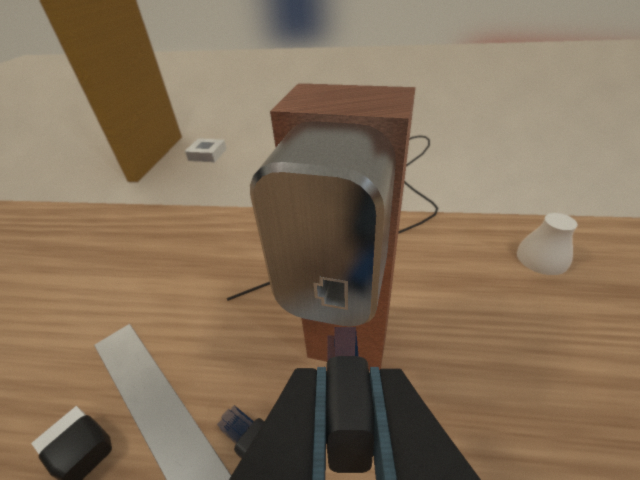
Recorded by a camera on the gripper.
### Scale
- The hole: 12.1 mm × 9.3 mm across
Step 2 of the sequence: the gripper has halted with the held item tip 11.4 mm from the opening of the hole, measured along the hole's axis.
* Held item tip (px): [344, 340]
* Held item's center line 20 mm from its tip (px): [347, 393]
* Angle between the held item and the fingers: 0°
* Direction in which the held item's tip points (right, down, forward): [0.01, -0.45, 0.89]
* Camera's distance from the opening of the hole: 11.5 cm
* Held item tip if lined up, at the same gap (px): [325, 321]
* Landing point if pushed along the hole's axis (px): [352, 312]
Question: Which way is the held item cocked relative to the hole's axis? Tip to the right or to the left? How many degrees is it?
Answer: 11° left
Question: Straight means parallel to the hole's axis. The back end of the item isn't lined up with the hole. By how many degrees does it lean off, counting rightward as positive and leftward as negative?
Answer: +11°
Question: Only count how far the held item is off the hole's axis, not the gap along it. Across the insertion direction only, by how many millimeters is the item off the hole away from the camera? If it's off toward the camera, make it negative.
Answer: +7 mm
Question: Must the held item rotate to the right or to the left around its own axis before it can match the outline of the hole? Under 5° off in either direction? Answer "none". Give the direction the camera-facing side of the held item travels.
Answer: none
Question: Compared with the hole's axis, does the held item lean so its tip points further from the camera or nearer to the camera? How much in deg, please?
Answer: 17° further
